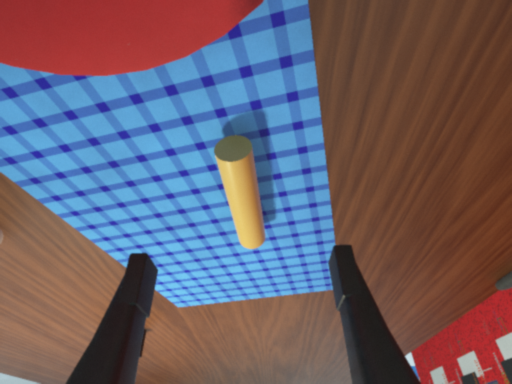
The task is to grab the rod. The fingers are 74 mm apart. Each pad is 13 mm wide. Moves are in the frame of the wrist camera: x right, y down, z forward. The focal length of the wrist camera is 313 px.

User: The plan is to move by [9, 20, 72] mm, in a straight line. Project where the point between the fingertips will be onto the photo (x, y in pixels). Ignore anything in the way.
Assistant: [260, 265]

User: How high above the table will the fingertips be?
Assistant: 61 mm

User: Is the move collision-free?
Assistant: Yes

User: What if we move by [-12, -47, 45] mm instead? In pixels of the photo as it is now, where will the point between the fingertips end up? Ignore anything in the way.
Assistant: [223, 157]

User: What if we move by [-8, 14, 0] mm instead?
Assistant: [223, 291]

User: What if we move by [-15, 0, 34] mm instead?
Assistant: [216, 244]

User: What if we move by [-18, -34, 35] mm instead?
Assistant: [210, 179]

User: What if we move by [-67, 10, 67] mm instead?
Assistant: [141, 250]

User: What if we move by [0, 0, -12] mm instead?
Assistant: [240, 264]

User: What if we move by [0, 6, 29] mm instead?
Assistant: [244, 257]
